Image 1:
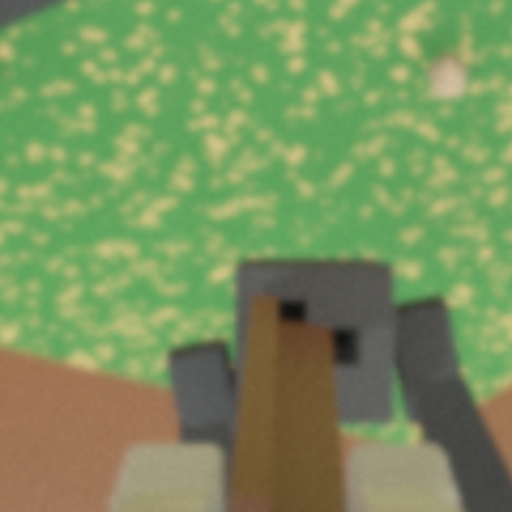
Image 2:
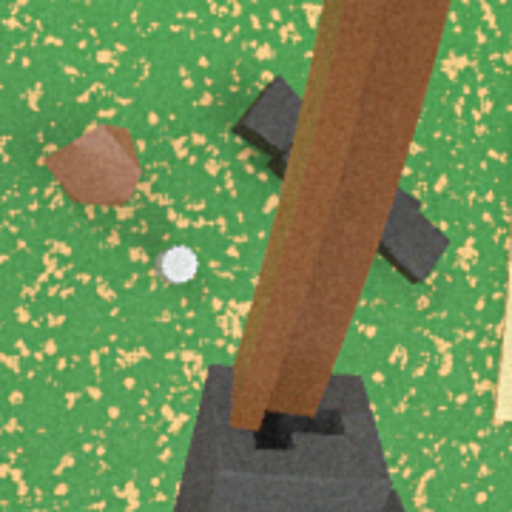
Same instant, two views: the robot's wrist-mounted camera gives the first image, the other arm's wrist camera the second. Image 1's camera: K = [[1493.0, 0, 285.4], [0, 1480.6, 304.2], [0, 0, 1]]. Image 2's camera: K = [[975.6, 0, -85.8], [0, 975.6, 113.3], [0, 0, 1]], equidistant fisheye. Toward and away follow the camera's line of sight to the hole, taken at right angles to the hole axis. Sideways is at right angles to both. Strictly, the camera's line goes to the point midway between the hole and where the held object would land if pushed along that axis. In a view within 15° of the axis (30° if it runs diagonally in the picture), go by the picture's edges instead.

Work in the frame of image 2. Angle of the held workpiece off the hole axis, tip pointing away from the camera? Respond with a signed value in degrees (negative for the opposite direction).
10
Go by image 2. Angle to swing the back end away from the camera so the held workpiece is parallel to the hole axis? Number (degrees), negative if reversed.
10
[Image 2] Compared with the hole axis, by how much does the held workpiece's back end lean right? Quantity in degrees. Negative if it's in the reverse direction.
3
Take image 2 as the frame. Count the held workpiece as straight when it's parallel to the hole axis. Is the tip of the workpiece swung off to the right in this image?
No.
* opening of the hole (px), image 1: (314, 346)
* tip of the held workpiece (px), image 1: (288, 335)
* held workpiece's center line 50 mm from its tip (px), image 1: (288, 455)
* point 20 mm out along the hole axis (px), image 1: (317, 358)
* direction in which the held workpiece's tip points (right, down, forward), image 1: [0.00, -0.24, 0.97]
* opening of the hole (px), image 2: (297, 419)
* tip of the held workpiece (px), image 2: (273, 399)
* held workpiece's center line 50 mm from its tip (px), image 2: (374, 65)
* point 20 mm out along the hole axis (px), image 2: (334, 291)
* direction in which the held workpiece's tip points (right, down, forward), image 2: [0.02, 0.84, 0.55]
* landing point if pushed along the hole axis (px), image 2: (270, 410)
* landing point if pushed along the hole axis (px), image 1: (288, 334)
